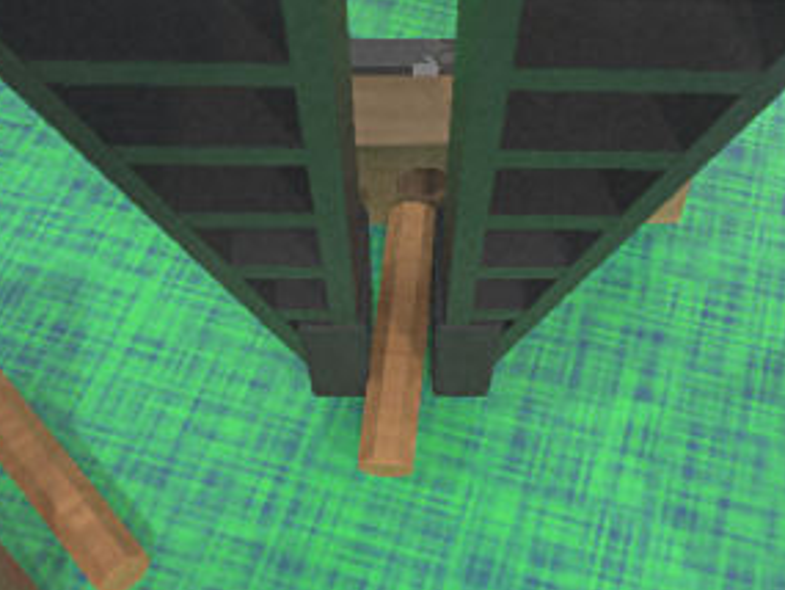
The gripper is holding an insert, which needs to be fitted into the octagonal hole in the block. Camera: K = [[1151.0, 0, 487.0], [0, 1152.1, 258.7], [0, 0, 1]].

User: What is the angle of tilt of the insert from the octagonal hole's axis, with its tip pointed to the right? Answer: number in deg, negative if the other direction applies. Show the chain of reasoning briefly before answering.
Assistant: Tip at (415, 211)
30 mm back along its center line: (392, 403)
If it were straight, that would be at (415, 390)
The difference has a component of 22.8 px to the left
At about 7.36 px/mm, that's 22.8 / 7.36 = 3.1 mm
Its rear end leans asin(3.1 / 30) = 6° that way, so its tip points to the right
Answer: 6
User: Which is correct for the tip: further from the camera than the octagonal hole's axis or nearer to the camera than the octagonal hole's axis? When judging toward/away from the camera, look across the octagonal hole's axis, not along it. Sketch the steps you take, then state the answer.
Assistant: Tip at (415, 211), octagonal hole at (425, 184)
Gap along the axis ≈ 2.1 mm
Pushed straight in, it lands at (415, 200)
Its miss has a component of 15.2 px further from the camera
Scale that way ≈ 4.14 px/mm
Offset = 15.2 / 4.14 = 3.7 mm
Answer: further
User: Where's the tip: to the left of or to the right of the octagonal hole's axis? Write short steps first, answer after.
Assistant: Tip at (415, 211), octagonal hole at (425, 184)
Gap along the axis ≈ 2.1 mm
Pushed straight in, it lands at (415, 200)
Its miss has a component of 10.0 px to the left
Scale that way ≈ 6.72 px/mm
Offset = 10.0 / 6.72 = 1.5 mm
Answer: left
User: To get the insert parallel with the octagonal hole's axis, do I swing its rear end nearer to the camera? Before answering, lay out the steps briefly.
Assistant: If it were straight, the insert would be seen about 53° from end-on
It's seen about 62° from end-on
Its rear end leans 62 - 53 = 9° further from the camera, so its tip points nearer to the camera
Answer: yes
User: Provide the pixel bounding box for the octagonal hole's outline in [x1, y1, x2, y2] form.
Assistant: [398, 168, 451, 201]
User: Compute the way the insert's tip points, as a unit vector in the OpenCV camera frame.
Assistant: [0.08, -0.90, 0.43]
